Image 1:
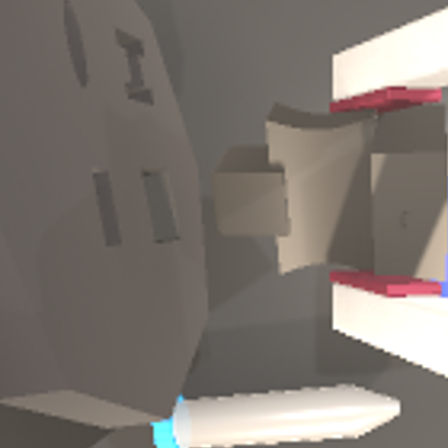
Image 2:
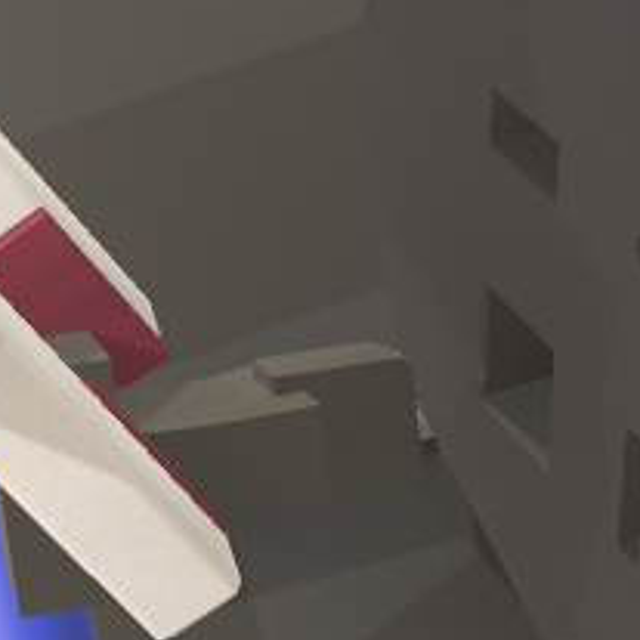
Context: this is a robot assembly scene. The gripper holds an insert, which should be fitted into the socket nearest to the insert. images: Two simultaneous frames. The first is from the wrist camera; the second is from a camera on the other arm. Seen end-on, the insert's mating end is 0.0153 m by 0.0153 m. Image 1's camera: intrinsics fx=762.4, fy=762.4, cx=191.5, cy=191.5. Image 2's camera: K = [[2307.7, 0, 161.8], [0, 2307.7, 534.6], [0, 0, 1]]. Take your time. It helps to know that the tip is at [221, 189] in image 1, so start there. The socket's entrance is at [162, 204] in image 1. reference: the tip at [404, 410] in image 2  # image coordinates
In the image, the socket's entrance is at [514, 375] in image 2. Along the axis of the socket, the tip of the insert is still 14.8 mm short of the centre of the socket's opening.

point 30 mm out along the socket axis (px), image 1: [285, 177]
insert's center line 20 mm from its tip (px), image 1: [308, 189]
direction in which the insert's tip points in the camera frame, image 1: [-0.95, 0.00, 0.30]
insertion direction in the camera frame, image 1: [-0.93, 0.21, 0.30]
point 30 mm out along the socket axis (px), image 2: [285, 441]
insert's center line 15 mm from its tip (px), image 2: [280, 431]
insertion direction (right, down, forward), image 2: [0.93, -0.27, 0.26]
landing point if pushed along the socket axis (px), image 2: [516, 378]
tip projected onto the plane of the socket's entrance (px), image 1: [161, 202]
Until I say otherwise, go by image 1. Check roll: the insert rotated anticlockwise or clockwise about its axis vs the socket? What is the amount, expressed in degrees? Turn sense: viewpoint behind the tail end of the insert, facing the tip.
25 deg anticlockwise
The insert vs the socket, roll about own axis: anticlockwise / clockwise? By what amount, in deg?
25 deg anticlockwise
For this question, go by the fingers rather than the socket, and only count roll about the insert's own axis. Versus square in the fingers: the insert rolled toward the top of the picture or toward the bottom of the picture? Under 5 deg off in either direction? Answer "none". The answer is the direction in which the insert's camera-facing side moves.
down
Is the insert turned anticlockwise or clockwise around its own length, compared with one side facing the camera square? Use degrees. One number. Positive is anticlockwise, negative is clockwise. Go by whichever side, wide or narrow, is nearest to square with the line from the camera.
+25
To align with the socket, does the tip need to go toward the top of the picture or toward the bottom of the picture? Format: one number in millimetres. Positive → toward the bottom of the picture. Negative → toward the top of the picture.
+0.4
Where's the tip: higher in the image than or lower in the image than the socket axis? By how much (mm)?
0.4 mm higher
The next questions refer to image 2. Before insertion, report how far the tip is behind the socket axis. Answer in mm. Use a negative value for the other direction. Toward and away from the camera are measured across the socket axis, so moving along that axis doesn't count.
-0.2
